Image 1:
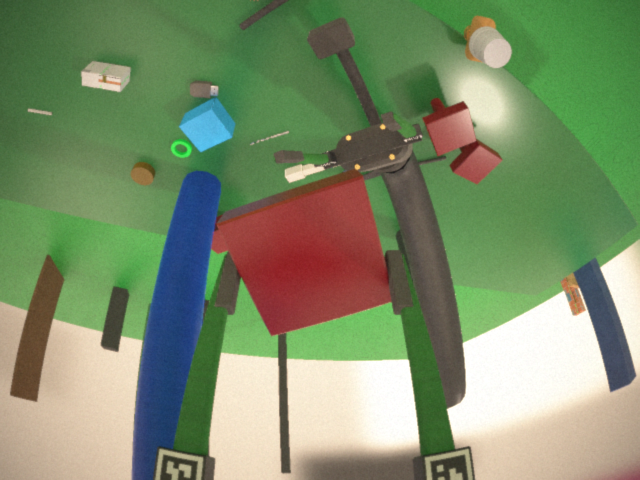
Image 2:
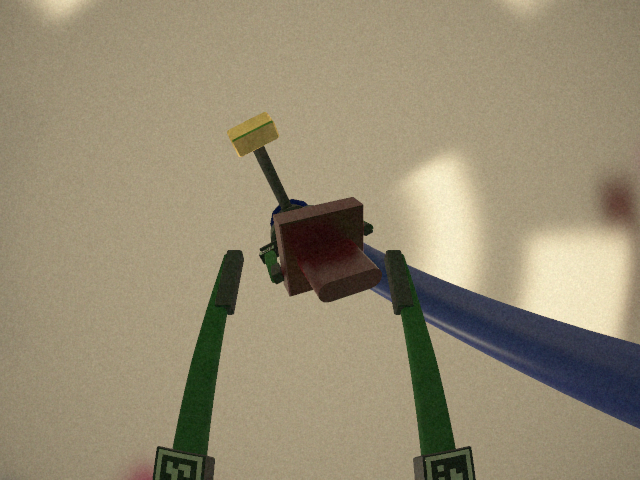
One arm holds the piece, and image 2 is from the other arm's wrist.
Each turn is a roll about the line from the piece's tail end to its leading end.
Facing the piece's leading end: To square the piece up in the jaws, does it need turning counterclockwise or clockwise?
counterclockwise
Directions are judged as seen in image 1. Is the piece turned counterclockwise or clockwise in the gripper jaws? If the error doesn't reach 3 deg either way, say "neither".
counterclockwise
